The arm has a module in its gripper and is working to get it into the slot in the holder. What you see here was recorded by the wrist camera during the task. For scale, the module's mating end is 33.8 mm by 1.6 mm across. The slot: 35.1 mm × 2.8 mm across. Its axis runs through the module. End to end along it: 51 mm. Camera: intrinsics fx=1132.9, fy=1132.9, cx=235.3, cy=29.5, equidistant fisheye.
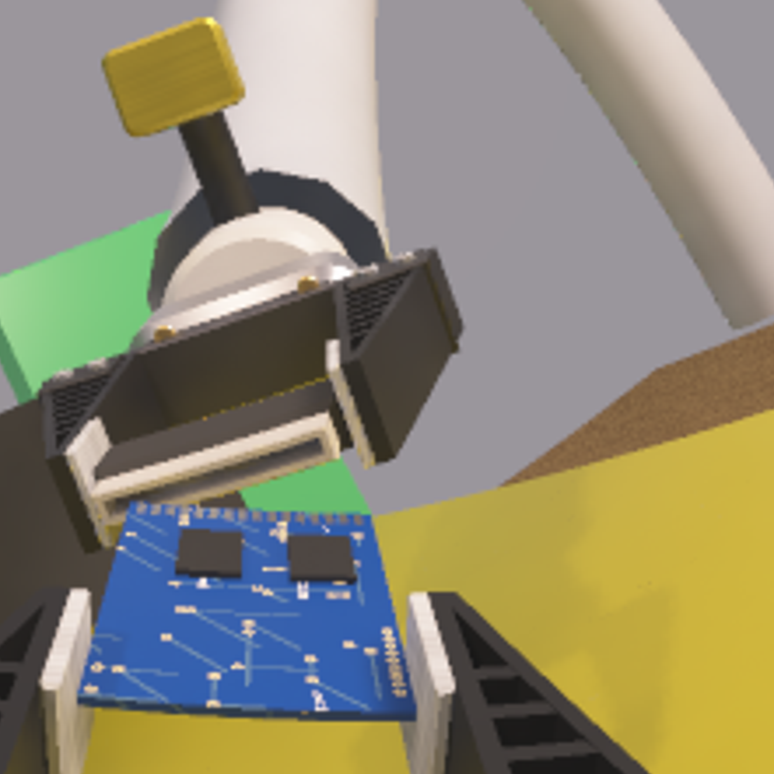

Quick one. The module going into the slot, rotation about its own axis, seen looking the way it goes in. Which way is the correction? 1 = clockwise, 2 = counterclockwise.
2

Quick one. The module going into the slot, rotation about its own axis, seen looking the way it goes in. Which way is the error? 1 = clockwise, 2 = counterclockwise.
1

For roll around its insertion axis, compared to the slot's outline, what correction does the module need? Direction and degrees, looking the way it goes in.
Counterclockwise 23°

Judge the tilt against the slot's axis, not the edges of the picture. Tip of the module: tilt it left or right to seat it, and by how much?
Right by 6°

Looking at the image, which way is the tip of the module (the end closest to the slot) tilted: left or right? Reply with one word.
left

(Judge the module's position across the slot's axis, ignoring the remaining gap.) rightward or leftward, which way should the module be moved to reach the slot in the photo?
leftward

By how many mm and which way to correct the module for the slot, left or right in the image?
7.0 mm left

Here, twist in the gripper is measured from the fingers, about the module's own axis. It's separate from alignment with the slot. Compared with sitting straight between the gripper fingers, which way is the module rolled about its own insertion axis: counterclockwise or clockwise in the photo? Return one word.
clockwise
